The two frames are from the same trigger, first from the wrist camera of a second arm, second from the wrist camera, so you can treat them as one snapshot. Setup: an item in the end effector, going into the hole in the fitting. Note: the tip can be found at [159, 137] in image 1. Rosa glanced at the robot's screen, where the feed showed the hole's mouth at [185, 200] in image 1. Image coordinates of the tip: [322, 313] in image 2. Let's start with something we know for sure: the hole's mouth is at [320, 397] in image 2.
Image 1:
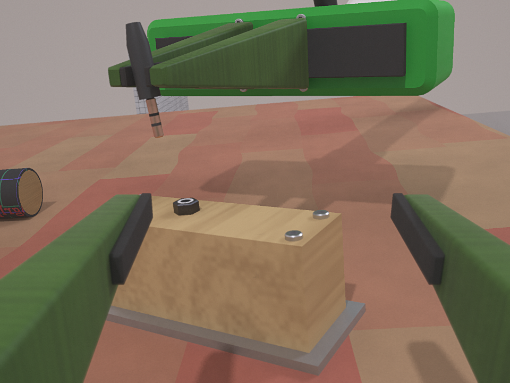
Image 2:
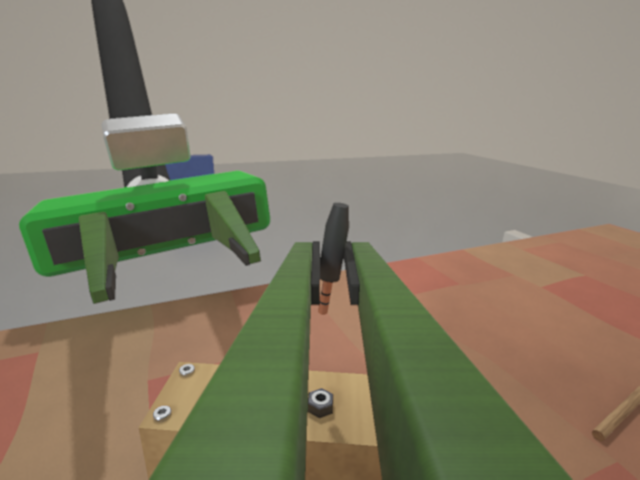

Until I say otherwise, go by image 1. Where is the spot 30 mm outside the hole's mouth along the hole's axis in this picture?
[175, 123]

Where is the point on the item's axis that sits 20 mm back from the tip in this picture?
[146, 80]

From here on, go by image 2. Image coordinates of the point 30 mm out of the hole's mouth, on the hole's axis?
[323, 323]

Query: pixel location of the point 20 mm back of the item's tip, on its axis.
[331, 261]

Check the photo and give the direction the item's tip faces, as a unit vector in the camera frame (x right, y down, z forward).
[-0.14, 0.92, 0.36]

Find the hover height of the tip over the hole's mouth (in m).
0.027

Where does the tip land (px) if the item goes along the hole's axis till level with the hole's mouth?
[320, 375]

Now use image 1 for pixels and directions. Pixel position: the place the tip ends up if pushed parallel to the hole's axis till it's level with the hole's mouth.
[169, 209]

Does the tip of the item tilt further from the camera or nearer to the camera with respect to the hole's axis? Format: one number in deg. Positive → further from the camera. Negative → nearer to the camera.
-4

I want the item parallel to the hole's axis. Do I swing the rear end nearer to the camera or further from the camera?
Nearer

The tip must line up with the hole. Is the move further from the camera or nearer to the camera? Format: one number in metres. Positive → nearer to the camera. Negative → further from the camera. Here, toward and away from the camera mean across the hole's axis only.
-0.009

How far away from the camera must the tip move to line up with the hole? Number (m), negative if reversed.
+0.009

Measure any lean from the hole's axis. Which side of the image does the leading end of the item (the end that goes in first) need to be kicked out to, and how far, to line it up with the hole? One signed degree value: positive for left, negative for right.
5°

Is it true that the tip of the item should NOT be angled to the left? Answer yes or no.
no
